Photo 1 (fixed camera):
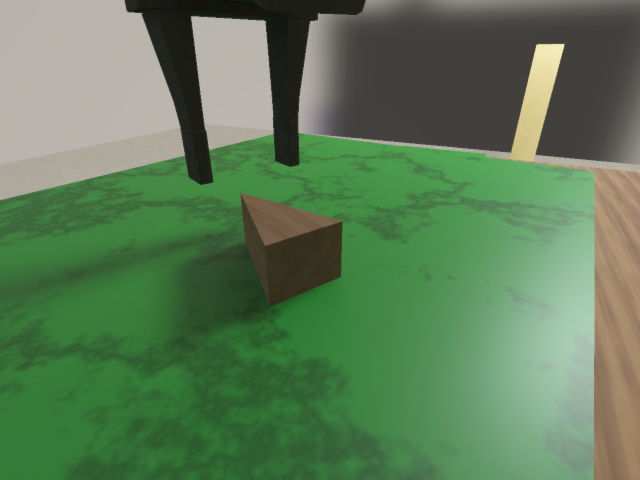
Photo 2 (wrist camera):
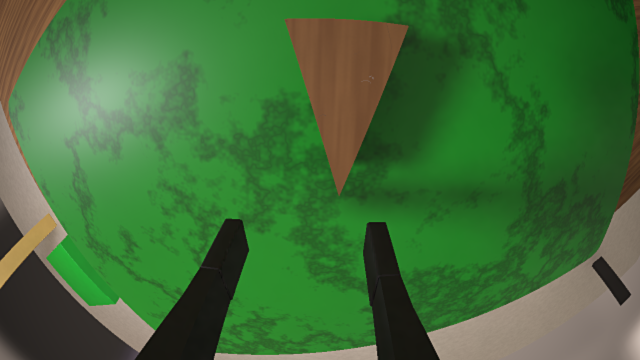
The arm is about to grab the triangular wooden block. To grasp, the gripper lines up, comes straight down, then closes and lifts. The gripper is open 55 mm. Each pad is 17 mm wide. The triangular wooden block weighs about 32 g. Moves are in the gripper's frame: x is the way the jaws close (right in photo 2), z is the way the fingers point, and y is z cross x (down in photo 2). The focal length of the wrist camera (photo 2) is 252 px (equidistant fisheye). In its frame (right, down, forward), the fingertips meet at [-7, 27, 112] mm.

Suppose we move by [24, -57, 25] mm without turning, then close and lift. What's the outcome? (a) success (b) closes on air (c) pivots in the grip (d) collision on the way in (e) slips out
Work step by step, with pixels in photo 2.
Open fingertips: [296, 99] and [416, 103]
Their height above the table: 15 mm
Way in: clear.
The fingers overlap it by 19 mm from their tips.
Width at the pads: 29 mm
Once gripped, the pads press on it about 15° from head-on.
Weight: about 32 g
Center of mass: [342, 79], 9 mm horizontally from the middle of where it's gripped
The pads can hold that.
Answer: a

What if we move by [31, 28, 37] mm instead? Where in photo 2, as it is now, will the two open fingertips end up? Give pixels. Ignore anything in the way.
[316, 232] and [401, 232]

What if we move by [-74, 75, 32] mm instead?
[190, 273] and [251, 281]

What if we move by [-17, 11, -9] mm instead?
[214, 261] and [327, 268]

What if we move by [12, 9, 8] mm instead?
[275, 240] and [384, 241]

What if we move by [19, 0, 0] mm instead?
[285, 237] and [403, 237]
